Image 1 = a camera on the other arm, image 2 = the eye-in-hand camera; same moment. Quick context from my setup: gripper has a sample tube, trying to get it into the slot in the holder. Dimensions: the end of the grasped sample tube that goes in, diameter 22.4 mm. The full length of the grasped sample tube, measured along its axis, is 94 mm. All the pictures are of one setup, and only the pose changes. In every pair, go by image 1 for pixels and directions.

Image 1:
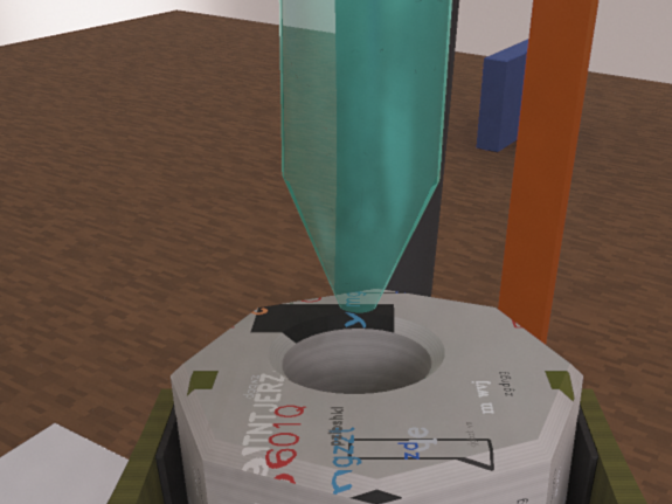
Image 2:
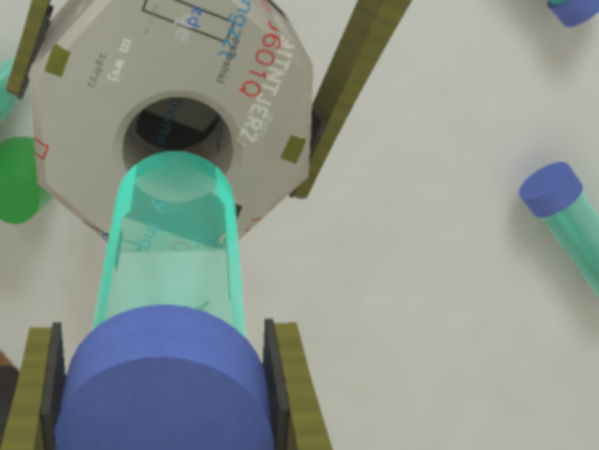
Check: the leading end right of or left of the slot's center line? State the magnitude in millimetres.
Right, 0.2 mm
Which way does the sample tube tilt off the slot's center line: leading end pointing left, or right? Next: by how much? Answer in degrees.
Left, 2°
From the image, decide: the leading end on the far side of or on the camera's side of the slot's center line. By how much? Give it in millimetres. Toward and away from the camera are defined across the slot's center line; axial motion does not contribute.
Far side, 0.5 mm
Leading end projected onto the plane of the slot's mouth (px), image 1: (358,348)
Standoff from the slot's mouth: 7.4 mm

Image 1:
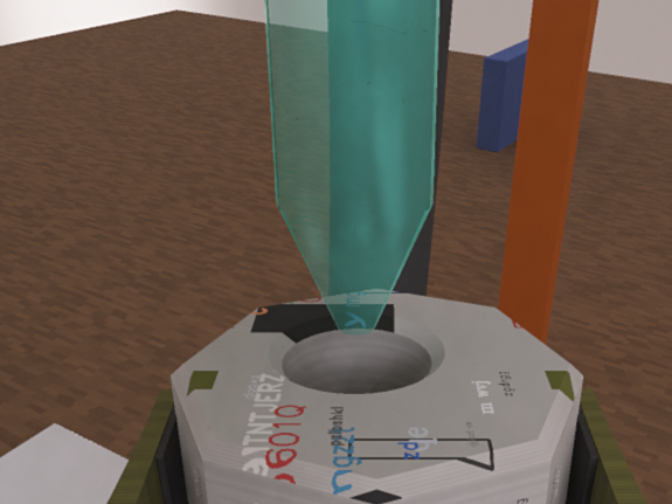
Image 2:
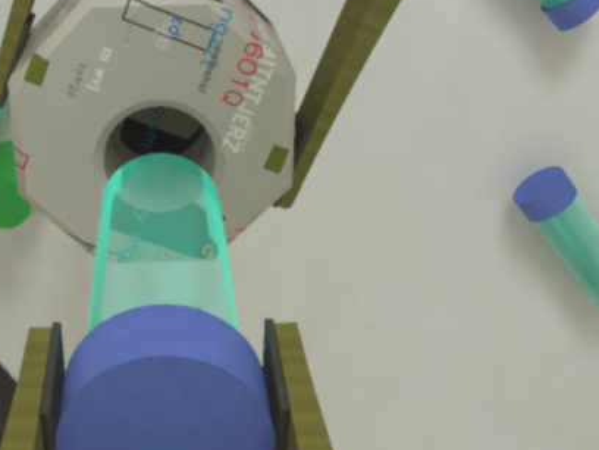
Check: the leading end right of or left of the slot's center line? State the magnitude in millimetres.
0.0 mm
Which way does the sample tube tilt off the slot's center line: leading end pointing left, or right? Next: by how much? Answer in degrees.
0°
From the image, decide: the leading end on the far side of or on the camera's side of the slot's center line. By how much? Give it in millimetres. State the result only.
0.0 mm
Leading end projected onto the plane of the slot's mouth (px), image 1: (356,349)
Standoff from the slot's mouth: 3.9 mm

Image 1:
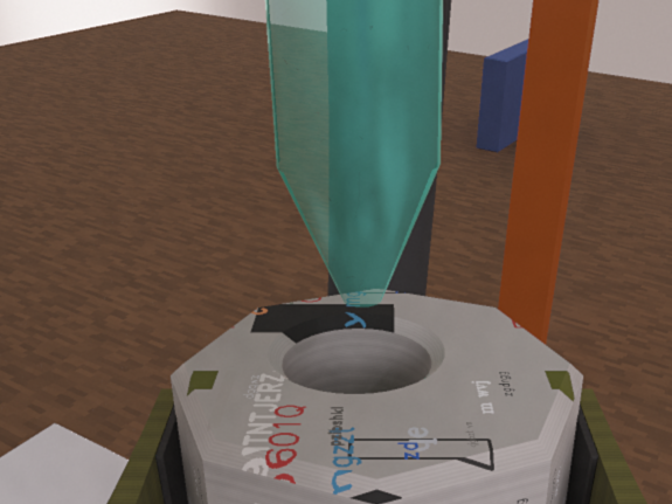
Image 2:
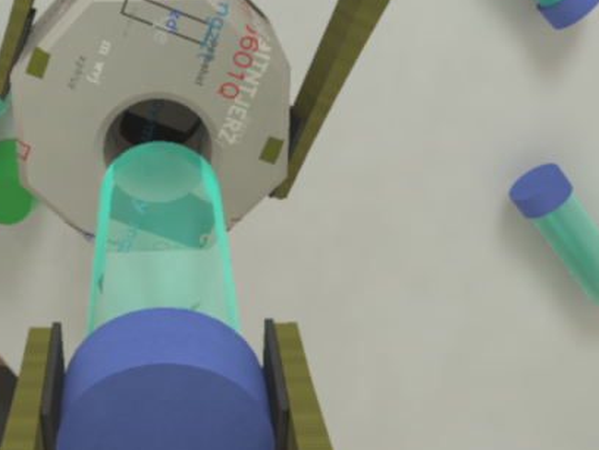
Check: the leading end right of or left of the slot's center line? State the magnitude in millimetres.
Right, 1.0 mm
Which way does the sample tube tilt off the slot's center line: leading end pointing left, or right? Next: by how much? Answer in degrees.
Right, 1°
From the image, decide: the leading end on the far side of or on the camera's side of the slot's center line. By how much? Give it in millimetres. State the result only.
Camera's side, 3.3 mm
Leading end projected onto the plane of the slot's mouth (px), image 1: (363,359)
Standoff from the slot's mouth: 9.9 mm
